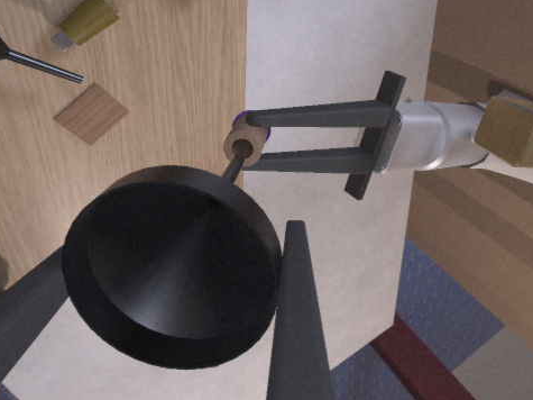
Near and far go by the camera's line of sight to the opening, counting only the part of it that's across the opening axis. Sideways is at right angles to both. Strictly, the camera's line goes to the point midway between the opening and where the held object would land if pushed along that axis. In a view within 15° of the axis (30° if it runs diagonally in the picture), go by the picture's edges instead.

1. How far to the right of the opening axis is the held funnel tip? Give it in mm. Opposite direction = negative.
0.6
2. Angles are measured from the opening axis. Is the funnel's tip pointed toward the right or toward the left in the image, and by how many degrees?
Toward the right, 2°
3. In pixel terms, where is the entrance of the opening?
[242, 149]
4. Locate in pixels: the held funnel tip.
[238, 160]
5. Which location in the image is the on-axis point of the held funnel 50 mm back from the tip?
[207, 214]
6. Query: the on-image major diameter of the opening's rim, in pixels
22 px
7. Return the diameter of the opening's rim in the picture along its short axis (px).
20 px
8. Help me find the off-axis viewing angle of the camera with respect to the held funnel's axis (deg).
24°
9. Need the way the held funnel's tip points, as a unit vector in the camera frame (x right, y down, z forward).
[0.07, -0.30, 0.95]
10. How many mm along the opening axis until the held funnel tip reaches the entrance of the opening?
12.0 mm
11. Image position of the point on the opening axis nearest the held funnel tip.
[238, 158]
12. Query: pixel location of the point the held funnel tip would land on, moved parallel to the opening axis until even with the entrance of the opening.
[243, 150]
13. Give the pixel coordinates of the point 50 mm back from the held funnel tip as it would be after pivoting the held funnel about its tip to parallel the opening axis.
[213, 216]
